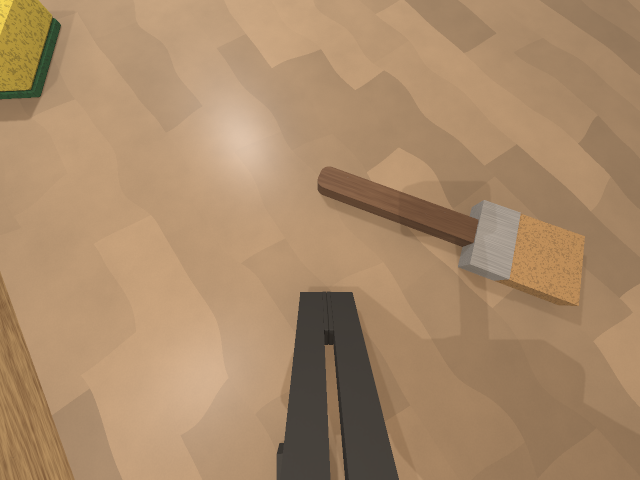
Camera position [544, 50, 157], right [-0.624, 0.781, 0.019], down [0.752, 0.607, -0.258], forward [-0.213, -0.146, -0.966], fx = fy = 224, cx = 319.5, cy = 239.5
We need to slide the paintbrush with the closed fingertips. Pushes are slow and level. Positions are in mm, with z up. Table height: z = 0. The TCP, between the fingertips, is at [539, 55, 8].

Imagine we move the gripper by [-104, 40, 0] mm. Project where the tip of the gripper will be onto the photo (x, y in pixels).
[459, 216]

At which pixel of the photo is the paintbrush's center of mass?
[468, 232]

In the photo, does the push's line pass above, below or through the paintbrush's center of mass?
Above it

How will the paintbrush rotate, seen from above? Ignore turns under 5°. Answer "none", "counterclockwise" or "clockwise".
clockwise

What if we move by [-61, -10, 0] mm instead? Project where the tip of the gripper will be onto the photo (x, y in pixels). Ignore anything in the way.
[368, 220]

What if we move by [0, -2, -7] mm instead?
[323, 296]
